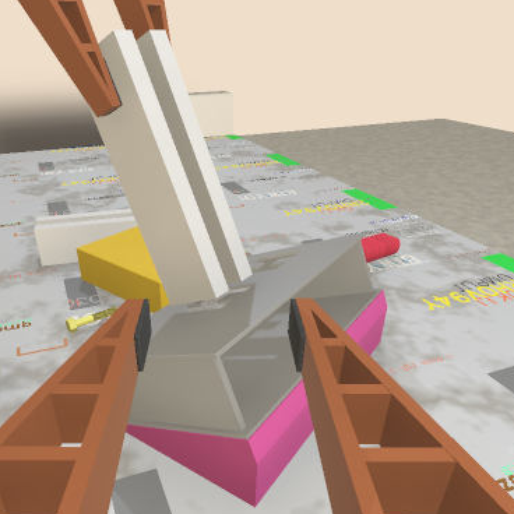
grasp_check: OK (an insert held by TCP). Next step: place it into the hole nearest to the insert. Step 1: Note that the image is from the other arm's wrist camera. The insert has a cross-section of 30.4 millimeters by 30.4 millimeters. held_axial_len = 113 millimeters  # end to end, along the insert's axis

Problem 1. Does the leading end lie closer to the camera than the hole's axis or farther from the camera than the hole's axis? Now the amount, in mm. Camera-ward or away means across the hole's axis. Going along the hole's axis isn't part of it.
Can't tell exactly from this view: somewhere between 3.0 mm closer and 9.0 mm farther. A closer look or another angle would help.

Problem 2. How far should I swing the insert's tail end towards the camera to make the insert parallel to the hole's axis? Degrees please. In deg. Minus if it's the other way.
1

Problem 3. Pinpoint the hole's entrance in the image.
[214, 298]

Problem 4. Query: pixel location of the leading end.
[211, 290]

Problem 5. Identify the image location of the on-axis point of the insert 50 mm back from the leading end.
[173, 191]

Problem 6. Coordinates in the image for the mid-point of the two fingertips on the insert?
[140, 106]

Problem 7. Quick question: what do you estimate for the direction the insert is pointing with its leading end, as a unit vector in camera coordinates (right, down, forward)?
[0.35, 0.90, 0.25]

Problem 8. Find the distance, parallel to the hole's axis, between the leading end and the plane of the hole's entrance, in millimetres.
4.4 mm

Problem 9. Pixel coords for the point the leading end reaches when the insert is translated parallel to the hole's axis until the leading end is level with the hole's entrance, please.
[214, 298]

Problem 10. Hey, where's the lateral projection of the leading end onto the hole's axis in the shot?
[211, 290]

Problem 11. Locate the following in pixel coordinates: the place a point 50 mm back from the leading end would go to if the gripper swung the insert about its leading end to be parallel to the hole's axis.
[175, 190]
